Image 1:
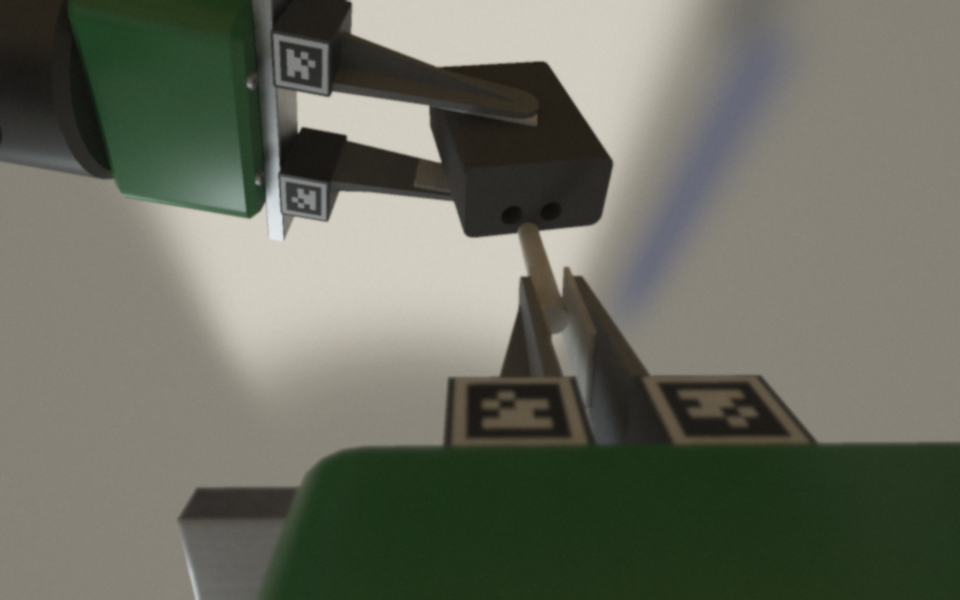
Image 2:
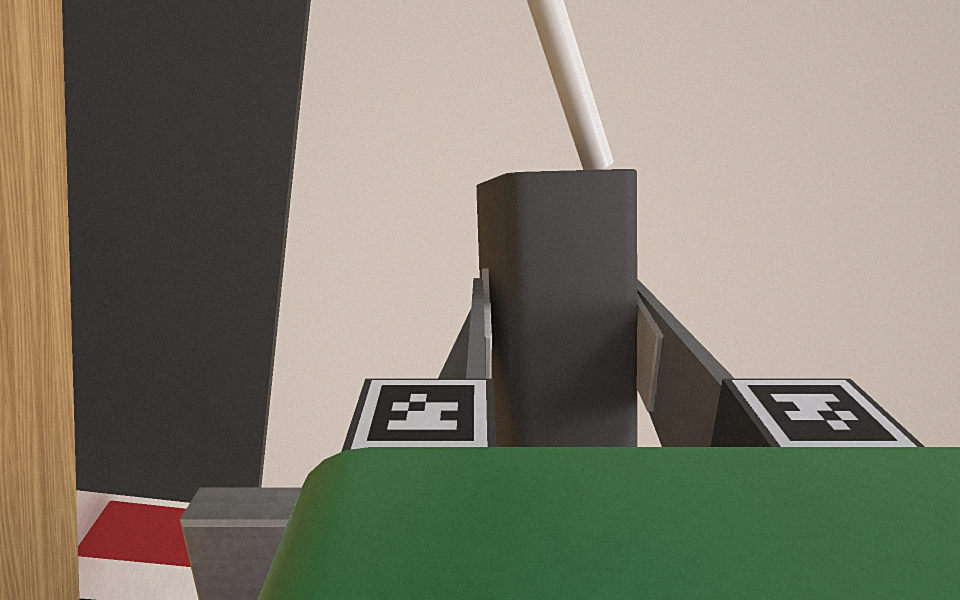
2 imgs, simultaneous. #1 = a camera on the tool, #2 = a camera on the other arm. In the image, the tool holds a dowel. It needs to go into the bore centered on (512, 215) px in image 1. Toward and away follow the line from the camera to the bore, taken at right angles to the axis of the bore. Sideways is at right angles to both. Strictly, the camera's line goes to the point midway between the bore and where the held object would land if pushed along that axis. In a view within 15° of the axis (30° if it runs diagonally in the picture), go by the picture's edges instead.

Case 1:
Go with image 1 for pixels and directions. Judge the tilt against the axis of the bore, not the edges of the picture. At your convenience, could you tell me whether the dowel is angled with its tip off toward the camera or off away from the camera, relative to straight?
Away

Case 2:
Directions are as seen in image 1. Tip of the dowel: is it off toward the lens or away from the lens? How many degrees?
Away from the lens, 25°

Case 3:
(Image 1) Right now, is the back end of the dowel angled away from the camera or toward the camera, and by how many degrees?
Toward the camera, 25 degrees

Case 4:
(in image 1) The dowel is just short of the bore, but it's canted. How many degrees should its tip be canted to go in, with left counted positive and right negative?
+2°

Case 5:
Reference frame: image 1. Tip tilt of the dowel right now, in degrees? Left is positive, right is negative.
-2°

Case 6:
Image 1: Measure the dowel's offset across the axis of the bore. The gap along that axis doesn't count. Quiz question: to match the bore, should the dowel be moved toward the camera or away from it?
Toward it

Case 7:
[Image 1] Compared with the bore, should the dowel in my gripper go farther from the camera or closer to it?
It should go closer to the camera.

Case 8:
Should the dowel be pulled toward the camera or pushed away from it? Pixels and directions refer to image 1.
pulled

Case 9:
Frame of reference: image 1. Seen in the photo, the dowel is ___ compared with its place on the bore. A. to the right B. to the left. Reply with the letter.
A

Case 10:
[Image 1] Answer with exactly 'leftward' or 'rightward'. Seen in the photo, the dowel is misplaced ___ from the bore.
rightward
